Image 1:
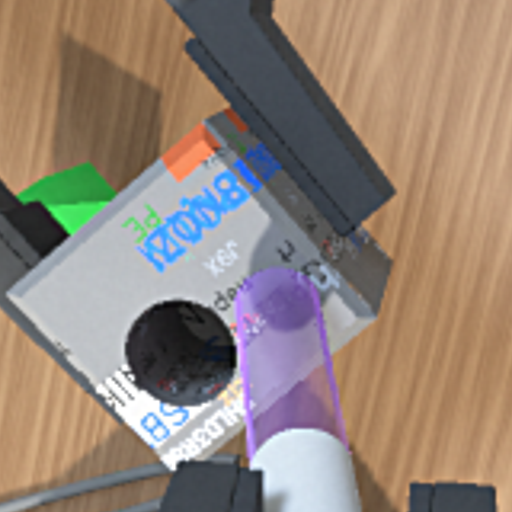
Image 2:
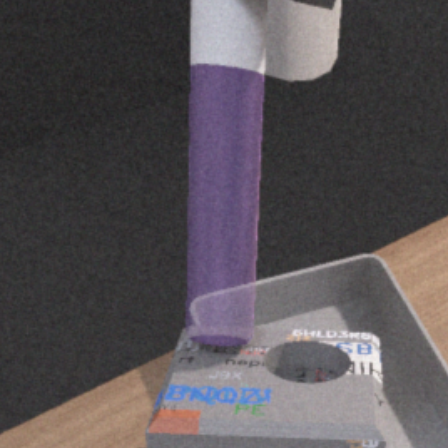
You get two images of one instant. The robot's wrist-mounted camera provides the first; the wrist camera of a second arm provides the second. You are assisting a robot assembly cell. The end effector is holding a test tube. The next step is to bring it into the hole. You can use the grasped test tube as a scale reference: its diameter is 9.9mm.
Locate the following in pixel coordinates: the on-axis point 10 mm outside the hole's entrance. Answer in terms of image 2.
(308, 300)
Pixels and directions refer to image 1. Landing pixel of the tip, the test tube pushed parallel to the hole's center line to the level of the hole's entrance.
(278, 299)
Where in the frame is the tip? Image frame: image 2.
(219, 340)
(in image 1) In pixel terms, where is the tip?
(277, 302)
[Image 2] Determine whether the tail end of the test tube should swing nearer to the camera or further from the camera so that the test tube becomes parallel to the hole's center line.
nearer
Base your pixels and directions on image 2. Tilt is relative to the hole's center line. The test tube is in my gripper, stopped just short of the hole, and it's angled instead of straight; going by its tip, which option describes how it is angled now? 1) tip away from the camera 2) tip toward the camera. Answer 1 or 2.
2
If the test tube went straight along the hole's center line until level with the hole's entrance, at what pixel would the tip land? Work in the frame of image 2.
(220, 349)
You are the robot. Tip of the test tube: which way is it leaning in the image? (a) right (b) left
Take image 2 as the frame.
b
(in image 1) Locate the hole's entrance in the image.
(181, 354)
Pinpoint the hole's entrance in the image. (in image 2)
(307, 360)
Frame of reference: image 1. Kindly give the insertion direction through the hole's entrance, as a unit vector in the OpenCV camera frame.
[-0.05, -0.32, 0.94]
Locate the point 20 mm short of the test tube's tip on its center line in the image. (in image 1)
(289, 385)
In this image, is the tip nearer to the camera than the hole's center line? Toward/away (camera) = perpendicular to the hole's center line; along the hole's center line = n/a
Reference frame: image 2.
no
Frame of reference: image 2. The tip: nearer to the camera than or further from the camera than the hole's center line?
further
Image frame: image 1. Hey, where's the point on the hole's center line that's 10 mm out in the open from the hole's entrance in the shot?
(165, 374)
